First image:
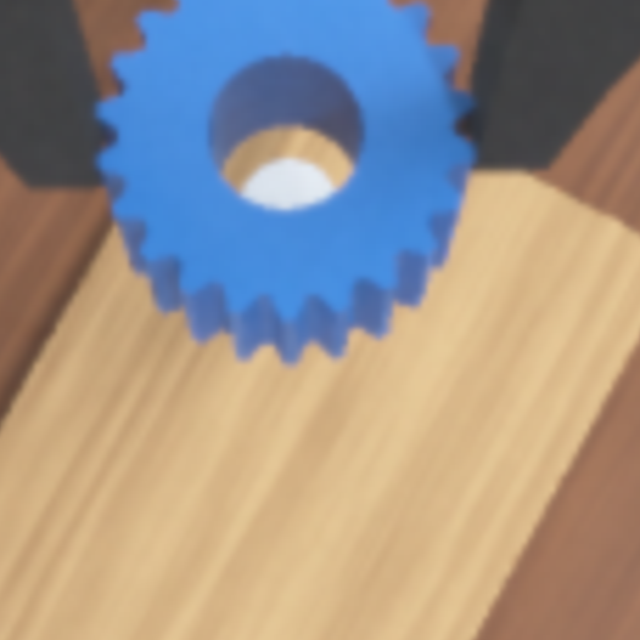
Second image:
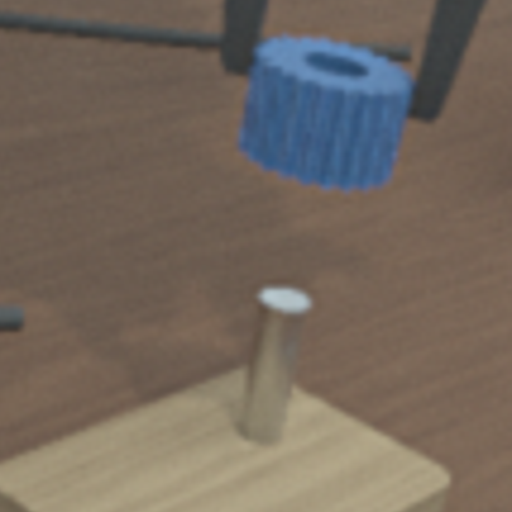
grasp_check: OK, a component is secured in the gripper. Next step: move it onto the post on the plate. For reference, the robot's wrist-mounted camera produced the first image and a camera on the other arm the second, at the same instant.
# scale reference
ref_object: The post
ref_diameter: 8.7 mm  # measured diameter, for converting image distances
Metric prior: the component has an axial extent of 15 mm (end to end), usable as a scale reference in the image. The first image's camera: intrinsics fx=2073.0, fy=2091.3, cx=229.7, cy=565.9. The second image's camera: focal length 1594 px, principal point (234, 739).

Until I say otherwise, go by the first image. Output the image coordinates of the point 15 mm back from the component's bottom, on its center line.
(285, 131)
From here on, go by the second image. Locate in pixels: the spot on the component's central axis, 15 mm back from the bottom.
(335, 65)
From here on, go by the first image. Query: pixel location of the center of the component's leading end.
(287, 196)
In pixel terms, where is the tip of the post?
(288, 208)
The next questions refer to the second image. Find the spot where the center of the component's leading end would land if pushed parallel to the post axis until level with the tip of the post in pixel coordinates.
(284, 315)
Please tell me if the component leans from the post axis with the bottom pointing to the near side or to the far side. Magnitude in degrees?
Near side, 1°
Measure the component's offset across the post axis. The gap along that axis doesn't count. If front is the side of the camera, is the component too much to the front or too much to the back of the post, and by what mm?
Too much to the front, 6.7 mm.
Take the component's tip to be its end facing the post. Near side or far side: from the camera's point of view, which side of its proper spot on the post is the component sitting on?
Near side
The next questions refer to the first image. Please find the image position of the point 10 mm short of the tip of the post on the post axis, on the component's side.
(284, 176)
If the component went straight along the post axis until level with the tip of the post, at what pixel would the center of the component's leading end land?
(299, 282)
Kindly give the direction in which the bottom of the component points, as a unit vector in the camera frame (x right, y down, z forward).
[0.04, 0.11, 0.99]
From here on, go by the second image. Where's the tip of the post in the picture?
(285, 299)
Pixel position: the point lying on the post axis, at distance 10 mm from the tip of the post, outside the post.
(295, 245)
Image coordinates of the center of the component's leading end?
(314, 159)
